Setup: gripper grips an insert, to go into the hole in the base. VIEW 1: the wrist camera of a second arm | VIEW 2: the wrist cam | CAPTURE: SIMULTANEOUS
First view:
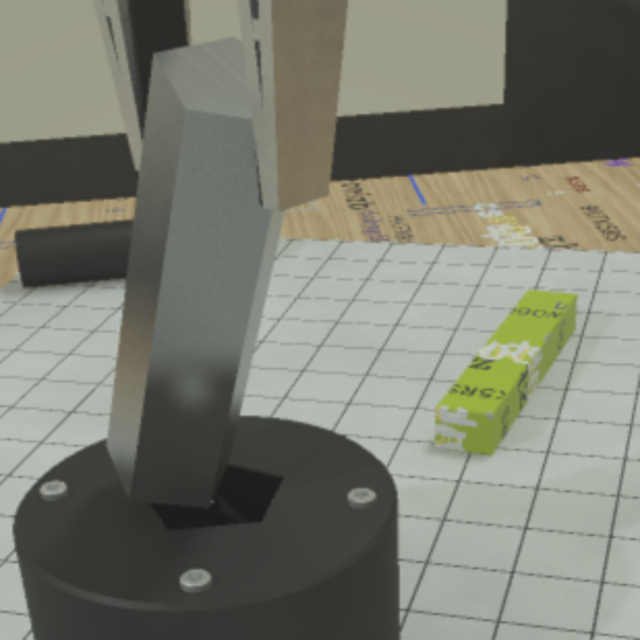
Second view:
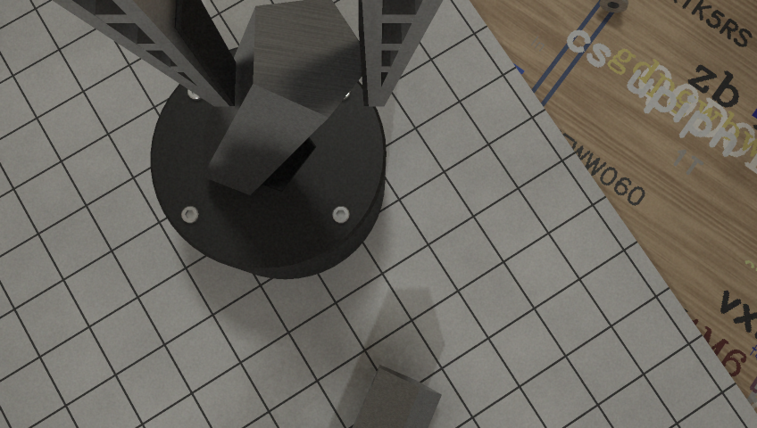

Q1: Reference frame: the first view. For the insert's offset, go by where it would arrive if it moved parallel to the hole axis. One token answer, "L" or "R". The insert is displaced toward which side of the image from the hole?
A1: L
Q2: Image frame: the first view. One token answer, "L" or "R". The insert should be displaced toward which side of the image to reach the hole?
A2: R
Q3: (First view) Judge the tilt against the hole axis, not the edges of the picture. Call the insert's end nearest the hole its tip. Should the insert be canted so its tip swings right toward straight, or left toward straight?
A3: Right
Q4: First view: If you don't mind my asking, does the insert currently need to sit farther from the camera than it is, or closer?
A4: closer
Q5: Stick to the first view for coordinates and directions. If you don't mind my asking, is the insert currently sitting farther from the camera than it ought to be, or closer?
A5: farther
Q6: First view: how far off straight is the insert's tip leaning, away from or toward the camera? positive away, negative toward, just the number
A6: +18°
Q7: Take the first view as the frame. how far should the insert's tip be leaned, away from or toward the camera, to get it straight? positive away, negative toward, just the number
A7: -18°
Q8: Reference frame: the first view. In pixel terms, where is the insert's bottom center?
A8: (169, 465)
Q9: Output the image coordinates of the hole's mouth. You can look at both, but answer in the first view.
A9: (212, 494)
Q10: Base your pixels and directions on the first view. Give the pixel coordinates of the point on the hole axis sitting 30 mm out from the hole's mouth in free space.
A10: (199, 368)
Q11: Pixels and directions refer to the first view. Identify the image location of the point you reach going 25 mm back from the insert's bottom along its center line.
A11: (183, 380)
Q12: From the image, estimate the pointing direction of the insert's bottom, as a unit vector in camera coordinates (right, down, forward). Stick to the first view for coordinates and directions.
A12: [-0.19, 0.64, 0.74]
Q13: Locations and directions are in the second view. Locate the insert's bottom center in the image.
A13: (238, 155)
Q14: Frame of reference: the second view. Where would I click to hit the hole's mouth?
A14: (268, 146)
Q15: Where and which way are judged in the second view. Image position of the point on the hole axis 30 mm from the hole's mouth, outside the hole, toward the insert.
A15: (251, 121)
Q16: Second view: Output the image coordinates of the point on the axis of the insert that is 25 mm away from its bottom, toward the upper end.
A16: (251, 135)
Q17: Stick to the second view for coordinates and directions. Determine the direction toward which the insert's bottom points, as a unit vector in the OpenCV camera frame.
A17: [-0.37, 0.16, 0.92]
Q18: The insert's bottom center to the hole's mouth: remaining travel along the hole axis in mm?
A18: 5.6 mm
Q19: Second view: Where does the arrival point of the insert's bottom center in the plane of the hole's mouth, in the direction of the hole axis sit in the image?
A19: (241, 158)
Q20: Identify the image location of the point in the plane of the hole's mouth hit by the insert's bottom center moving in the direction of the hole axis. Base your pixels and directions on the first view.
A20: (171, 487)
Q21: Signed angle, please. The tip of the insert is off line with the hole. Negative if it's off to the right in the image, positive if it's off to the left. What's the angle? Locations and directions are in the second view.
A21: 22°
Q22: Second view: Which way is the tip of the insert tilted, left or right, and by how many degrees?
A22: Left, 22 degrees
